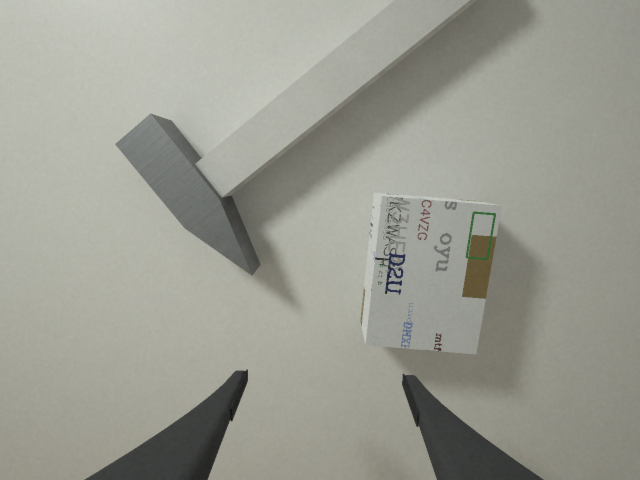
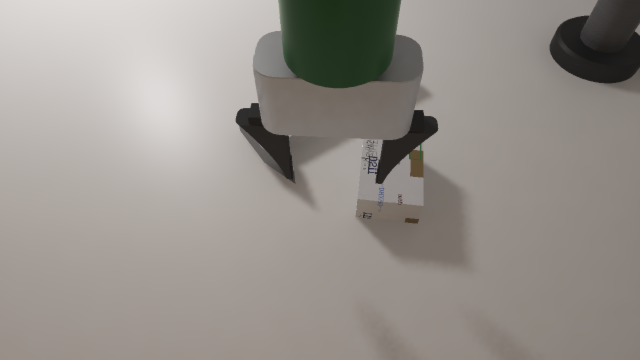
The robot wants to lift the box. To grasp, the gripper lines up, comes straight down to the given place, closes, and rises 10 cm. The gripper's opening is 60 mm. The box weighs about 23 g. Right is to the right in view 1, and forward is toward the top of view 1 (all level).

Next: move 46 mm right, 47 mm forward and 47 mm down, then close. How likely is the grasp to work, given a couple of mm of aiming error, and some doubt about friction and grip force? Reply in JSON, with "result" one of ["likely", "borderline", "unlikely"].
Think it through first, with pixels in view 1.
Open fingertips: (359, 235) and (482, 238)
Their height above the table: 6 mm
Way in: clear.
The fingers overlap it by 21 mm from their tips.
Width at the pads: 50 mm
Once gripped, the pads press on it head-on.
Weight: about 23 g
Center of mass: (422, 270), 15 mm horizontally from the middle of where it's gripped
The pads can hold that.
Answer: {"result": "likely"}
